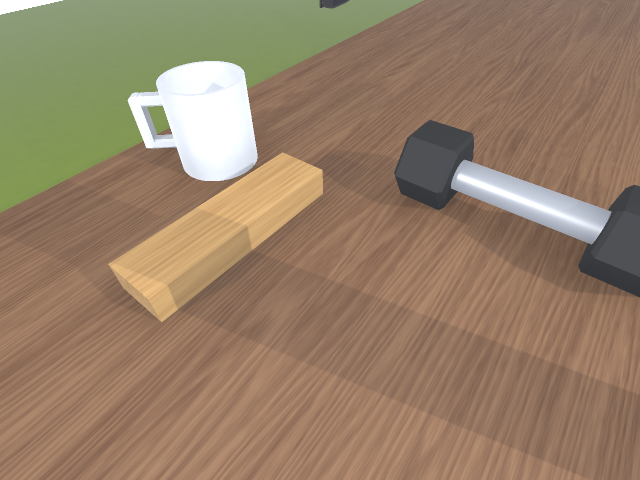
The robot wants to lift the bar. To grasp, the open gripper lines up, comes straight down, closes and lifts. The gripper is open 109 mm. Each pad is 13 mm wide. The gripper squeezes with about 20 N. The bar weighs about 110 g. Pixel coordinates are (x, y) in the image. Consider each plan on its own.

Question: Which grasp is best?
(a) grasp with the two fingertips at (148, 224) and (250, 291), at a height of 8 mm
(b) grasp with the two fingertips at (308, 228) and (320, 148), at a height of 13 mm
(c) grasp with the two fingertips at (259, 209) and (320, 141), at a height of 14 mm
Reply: (a)

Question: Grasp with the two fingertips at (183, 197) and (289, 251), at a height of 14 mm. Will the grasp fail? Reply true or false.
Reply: false

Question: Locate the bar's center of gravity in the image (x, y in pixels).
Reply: (231, 223)

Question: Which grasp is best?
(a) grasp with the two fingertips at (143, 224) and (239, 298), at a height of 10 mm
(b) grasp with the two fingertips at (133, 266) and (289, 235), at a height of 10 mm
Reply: (a)

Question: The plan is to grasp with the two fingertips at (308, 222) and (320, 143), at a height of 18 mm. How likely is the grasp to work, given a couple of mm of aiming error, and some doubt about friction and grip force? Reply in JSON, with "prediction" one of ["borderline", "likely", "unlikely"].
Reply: {"prediction": "unlikely"}

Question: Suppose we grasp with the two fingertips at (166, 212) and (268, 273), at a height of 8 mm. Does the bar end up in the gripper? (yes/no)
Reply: yes

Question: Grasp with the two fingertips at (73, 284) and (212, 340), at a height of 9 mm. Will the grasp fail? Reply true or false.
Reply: true

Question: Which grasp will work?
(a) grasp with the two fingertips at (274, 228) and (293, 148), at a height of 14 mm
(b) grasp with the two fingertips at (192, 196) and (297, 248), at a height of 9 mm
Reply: (b)

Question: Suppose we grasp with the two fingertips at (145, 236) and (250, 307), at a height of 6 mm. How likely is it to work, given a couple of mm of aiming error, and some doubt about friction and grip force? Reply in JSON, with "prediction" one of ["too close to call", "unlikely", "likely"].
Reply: {"prediction": "likely"}
